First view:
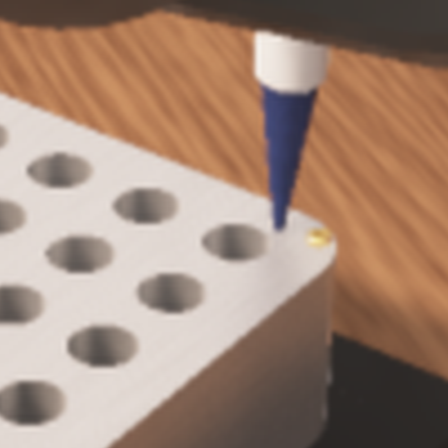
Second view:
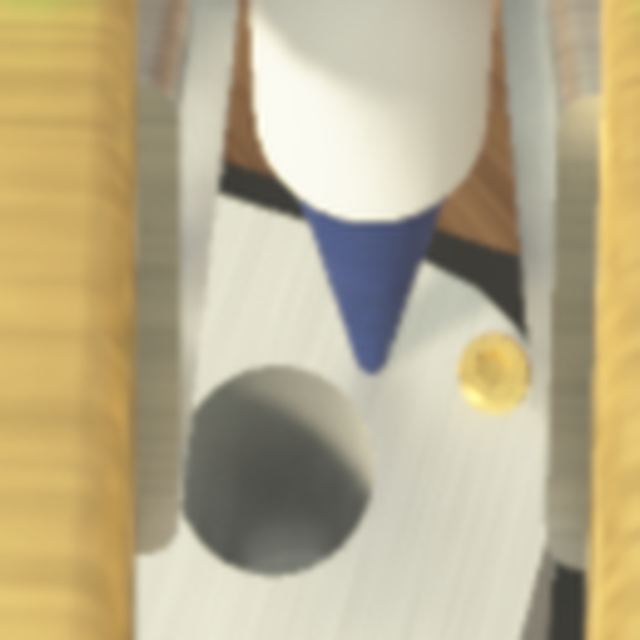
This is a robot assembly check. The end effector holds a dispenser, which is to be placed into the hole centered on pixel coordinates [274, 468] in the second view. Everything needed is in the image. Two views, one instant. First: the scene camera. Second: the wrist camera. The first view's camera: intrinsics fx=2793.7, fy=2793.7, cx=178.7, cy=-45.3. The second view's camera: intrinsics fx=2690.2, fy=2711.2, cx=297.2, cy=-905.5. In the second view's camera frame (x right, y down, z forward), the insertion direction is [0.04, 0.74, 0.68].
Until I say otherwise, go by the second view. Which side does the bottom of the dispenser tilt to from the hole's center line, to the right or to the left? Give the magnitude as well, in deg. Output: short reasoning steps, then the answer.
Bottom at [371, 357]
30 mm back along its center line: [371, 125]
If it were straight, that would be at [357, 125]
The difference has a component of 13.7 px to the right
At about 18.15 px/mm, that's 13.7 / 18.15 = 0.8 mm
Its upper end leans asin(0.8 / 30) = 2° that way, so its bottom points to the left
Final answer: left, 2°
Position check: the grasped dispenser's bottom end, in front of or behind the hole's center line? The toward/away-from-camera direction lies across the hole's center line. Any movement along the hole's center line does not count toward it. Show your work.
The second view: bottom at [371, 357], hole at [274, 468]
The first view: bottom at [278, 228], hole at [236, 242]
Let g be the gap along the axis, d the offset away from the second view's camera, and s the offset to the right in the second view
s ≈ 6.5 mm
In the second view it looks 5.2 mm out along the axis: 0.36 g + 0.93 d - 0.05 s = 5.2
In the first view it looks 2.8 mm out along the axis: 0.84 g + 0.54 d - 0.09 s = 2.8
Solving: g = 0.3 mm, d = 5.8 mm
Final answer: behind
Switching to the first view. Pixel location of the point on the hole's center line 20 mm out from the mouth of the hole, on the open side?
[240, 145]
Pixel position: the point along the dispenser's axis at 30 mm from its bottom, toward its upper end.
[289, 82]
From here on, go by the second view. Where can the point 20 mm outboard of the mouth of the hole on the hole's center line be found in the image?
[257, 325]
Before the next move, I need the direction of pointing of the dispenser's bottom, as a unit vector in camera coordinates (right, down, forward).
[0.02, 0.74, 0.68]
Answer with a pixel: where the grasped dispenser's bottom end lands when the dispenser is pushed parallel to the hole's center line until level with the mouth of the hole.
[371, 358]
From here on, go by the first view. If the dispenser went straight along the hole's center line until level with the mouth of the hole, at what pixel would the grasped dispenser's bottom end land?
[278, 229]
